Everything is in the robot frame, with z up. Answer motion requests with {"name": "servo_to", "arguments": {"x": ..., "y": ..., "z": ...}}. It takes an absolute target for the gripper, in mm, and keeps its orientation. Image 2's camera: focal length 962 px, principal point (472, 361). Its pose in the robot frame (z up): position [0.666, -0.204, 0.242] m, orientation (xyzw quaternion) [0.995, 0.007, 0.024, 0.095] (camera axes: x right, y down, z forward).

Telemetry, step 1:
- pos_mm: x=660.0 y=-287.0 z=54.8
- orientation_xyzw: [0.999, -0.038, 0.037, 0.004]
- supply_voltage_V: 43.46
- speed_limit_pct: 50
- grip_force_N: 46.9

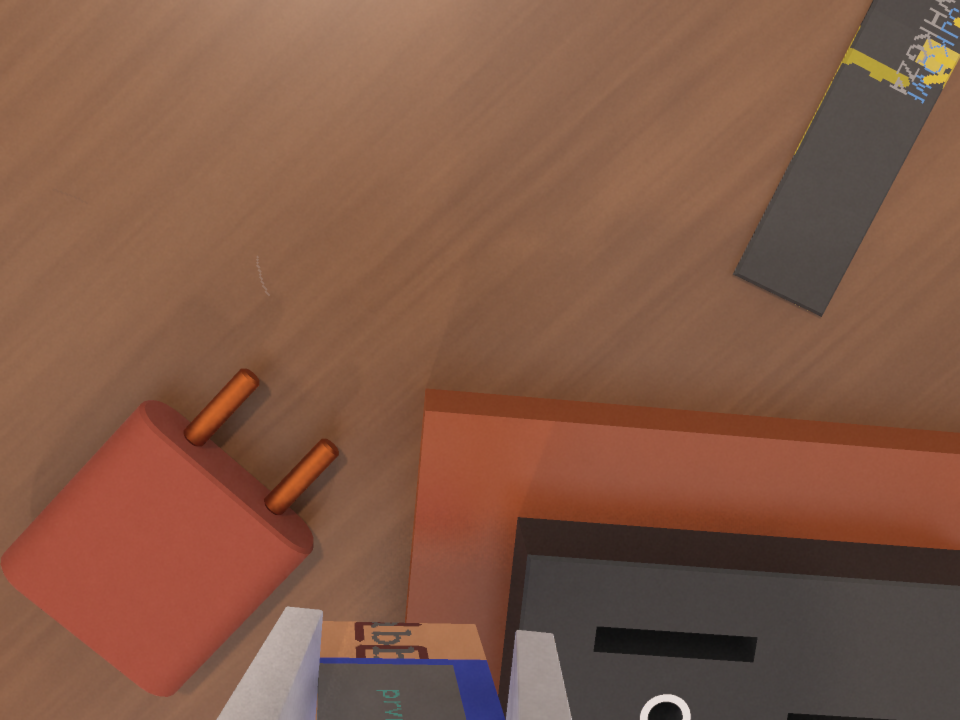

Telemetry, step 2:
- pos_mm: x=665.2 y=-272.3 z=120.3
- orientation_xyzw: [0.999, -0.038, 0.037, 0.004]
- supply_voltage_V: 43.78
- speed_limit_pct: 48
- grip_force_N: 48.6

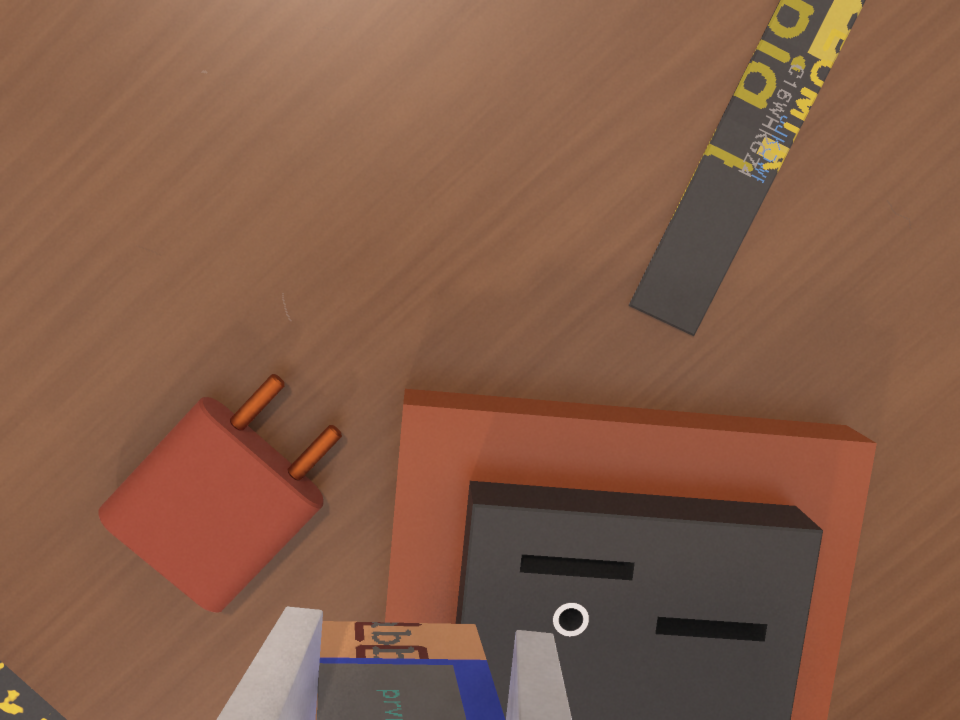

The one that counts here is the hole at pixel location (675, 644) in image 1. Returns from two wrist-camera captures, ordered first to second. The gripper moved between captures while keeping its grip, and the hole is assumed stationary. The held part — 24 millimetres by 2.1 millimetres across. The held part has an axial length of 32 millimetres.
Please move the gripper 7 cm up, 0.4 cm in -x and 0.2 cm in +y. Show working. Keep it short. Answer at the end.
Now at x=665.2 y=-272.3 z=120.3
Move by x=-4.0 y=2.0 z=70.0
x: 665.2 - 4.0 = 661.2
y: -272.3 + 2.0 = -270.3
z: 120.3 + 70.0 = 190.3
So: {"name": "servo_to", "arguments": {"x": 661.2, "y": -270.3, "z": 190.3}}
